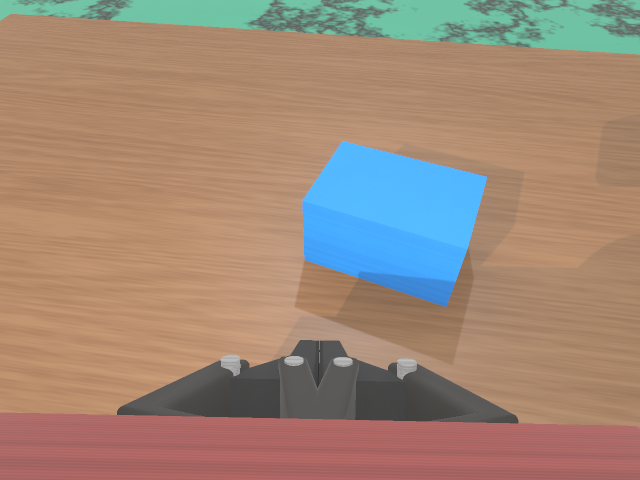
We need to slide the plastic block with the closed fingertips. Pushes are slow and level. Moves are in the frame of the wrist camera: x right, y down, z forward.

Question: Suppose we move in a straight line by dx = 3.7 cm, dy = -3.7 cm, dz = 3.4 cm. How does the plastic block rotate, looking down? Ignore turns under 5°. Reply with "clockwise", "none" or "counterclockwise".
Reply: counterclockwise

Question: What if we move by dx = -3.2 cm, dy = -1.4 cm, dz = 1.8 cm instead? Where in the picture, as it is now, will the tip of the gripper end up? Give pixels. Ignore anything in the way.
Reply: (222, 314)

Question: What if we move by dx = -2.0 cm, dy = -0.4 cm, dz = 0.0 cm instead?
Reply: (249, 362)

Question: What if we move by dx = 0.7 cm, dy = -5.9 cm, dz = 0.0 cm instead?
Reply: (341, 168)
